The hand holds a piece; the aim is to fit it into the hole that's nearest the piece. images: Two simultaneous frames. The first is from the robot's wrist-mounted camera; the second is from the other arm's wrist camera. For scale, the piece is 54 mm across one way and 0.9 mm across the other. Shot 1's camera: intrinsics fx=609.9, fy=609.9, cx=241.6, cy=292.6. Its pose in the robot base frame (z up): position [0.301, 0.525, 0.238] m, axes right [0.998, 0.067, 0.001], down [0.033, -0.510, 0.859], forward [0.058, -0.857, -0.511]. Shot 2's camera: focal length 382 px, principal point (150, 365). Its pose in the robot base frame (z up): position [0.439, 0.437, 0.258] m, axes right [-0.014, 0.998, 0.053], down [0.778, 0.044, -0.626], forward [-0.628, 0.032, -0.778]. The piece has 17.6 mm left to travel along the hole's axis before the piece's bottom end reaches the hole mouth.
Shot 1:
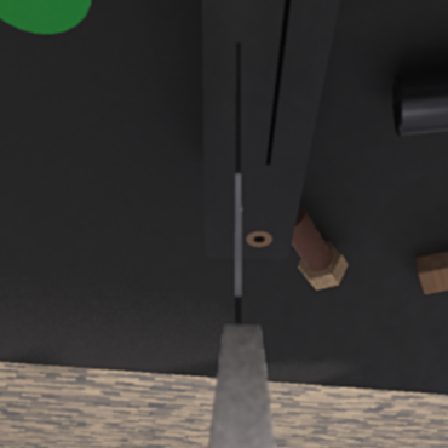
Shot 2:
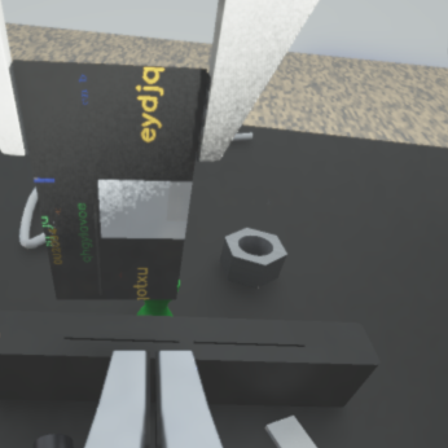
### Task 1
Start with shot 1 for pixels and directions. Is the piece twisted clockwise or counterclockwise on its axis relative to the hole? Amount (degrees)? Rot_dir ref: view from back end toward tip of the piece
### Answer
3 degrees counterclockwise
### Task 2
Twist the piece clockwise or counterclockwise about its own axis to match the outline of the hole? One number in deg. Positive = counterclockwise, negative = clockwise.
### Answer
-3
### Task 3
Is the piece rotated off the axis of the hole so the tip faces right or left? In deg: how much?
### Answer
0 degrees
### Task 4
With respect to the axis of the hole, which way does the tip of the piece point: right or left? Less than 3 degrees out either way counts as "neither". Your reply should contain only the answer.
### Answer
neither
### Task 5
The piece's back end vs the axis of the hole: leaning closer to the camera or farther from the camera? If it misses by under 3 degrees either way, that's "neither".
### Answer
neither
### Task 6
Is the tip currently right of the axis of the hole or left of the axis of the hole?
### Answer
Left
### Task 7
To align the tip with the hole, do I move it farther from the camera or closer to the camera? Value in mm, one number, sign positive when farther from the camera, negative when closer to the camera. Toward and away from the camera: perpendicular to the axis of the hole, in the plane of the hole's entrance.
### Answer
-1.7
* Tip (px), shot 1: (239, 146)
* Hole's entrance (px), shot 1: (277, 85)
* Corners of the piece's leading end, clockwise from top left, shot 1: (236, 48), (240, 48), (241, 217), (237, 217)
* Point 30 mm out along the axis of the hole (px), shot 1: (282, 183)
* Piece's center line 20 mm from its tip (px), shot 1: (239, 218)
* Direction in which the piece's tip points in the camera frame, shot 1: [0.00, -0.86, 0.51]
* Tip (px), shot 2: (117, 299)
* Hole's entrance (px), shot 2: (122, 340)
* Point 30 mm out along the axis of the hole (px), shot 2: (121, 291)
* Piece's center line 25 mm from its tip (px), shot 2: (115, 252)
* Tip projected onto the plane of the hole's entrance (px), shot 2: (117, 326)
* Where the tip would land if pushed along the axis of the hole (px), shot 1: (239, 92)
